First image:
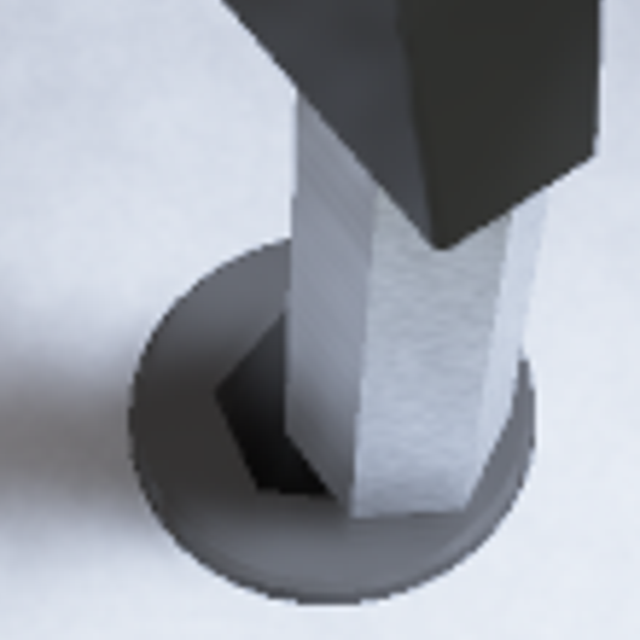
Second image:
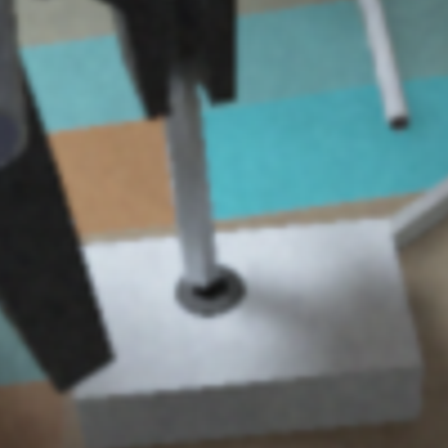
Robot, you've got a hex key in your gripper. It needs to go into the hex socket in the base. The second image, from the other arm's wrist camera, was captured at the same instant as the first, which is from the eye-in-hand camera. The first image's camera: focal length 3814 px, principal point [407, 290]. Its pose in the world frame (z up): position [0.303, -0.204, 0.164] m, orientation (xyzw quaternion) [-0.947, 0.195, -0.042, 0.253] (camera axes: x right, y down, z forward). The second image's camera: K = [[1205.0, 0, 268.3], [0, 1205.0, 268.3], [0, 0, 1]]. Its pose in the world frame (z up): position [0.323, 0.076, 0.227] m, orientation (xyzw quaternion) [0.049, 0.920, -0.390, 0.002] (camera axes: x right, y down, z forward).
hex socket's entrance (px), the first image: [331, 404]
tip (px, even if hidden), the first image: [397, 426]
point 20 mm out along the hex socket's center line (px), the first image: [313, 156]
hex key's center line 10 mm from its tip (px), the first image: [406, 336]
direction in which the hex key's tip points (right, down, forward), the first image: [-0.04, 0.39, 0.92]
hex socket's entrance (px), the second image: [209, 287]
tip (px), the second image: [201, 276]
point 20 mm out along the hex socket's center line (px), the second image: [203, 226]
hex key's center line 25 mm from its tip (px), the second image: [190, 190]
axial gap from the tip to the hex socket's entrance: 1.2 mm
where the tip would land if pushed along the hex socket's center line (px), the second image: [201, 280]
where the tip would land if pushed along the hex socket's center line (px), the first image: [397, 439]
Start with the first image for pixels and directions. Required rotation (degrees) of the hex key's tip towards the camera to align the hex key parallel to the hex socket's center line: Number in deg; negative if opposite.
7
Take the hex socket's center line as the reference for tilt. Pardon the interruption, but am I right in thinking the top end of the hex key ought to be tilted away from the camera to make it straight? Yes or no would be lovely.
Yes
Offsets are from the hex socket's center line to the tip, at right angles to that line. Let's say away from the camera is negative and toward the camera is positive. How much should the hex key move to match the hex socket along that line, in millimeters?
-1.9 mm
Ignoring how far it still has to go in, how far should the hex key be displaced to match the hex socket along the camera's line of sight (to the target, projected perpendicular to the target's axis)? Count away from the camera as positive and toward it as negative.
+1.9 mm
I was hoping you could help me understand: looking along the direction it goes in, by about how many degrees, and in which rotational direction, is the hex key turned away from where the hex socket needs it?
13° counterclockwise
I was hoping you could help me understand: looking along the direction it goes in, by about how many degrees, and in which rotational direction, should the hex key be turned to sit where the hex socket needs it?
13° clockwise
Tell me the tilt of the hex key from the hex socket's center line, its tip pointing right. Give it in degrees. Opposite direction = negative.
-3
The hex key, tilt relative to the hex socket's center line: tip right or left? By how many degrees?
3° left
